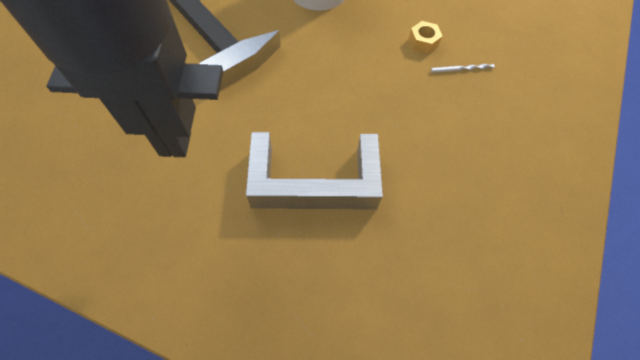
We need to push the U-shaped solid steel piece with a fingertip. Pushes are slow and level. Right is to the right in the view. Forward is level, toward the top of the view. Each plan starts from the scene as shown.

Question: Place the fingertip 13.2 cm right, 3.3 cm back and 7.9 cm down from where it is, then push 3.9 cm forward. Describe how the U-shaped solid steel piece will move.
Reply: It slides, and turns counterclockwise by about 20° (seen from above).

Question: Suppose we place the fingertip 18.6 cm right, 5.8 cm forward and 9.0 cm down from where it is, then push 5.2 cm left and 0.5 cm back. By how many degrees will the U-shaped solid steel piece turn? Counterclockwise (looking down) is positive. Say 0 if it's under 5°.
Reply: 13

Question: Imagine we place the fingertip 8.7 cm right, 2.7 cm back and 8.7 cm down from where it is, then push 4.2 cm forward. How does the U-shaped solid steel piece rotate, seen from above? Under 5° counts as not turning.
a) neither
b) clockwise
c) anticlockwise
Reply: b

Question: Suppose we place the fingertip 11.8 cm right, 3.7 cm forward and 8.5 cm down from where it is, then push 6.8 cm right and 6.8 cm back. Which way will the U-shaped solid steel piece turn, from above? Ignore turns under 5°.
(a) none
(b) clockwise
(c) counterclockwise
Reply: b

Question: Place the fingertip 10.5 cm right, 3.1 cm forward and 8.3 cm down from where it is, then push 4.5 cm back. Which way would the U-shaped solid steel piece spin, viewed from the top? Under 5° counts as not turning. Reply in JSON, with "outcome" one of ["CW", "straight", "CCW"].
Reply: {"outcome": "straight"}

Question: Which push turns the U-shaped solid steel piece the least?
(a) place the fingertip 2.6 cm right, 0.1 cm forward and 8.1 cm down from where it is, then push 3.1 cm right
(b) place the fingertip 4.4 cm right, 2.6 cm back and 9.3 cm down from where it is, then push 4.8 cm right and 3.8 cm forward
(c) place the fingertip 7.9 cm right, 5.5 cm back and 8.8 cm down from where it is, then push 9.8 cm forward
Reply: (a)

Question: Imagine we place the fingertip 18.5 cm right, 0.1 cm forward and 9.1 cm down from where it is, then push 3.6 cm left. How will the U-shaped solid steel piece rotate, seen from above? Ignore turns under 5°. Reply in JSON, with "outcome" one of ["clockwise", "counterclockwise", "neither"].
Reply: {"outcome": "neither"}

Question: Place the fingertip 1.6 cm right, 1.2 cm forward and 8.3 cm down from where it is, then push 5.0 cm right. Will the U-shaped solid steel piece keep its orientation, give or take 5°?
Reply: Yes.

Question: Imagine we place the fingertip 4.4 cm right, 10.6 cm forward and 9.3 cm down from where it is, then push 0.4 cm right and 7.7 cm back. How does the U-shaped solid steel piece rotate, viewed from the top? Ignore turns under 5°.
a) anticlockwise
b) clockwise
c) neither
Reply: a

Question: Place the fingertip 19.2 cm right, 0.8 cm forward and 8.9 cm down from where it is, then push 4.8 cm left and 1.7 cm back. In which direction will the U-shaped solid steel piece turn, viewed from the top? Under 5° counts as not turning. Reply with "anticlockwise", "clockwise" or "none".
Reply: clockwise

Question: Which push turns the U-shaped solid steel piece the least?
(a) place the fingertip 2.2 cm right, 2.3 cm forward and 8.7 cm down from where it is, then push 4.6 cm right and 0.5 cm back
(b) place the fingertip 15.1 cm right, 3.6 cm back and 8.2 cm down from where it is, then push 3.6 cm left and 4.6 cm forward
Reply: (a)
